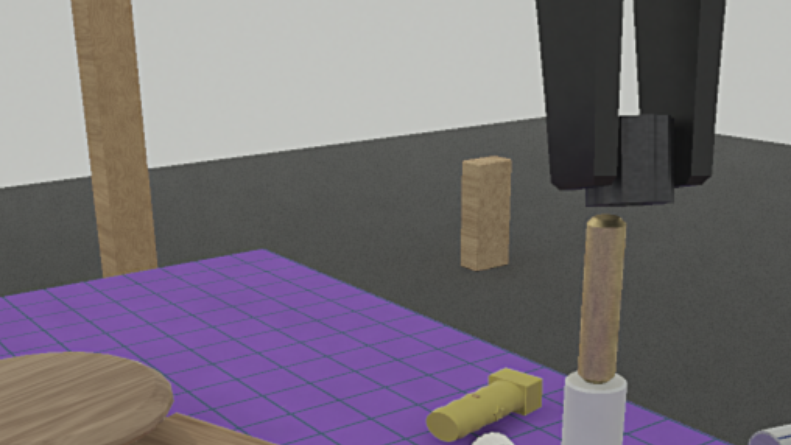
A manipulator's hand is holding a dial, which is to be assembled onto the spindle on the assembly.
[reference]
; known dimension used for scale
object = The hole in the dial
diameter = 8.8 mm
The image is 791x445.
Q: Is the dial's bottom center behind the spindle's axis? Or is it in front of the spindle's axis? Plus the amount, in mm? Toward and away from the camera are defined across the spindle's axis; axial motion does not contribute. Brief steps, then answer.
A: Bottom at (628, 204), spindle at (607, 217)
Gap along the axis ≈ 3.2 mm
Pushed straight on, it lands at (627, 219)
Its miss has a component of 1.3 px toward the viewer
Scale that way ≈ 1.06 px/mm
Offset = 1.3 / 1.06 = 1.2 mm
Answer: 1.2 mm in front
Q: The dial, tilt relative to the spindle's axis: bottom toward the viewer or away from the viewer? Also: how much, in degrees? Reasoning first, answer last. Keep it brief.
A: If it were straight, the dial would be seen about 78° from end-on
It's seen about 93° from end-on
Its top leans 93 - 78 = 15° away from the viewer, so its bottom points toward the viewer
Answer: 15° toward
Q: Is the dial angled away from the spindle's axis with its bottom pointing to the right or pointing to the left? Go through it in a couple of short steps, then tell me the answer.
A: Bottom at (628, 204)
10 mm back along its center line: (628, 157)
If it were straight, that would be at (632, 157)
The difference has a component of 3.7 px to the left
At about 4.82 px/mm, that's 3.7 / 4.82 = 0.8 mm
Its top leans asin(0.8 / 10) = 5° that way, so its bottom points to the right
Answer: Right
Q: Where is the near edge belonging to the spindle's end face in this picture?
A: (606, 220)
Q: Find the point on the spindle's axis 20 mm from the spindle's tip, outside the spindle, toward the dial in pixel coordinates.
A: (613, 123)
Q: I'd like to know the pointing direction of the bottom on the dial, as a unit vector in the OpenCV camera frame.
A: [0.03, 0.99, 0.11]
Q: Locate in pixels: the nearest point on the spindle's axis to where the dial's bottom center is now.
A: (608, 202)
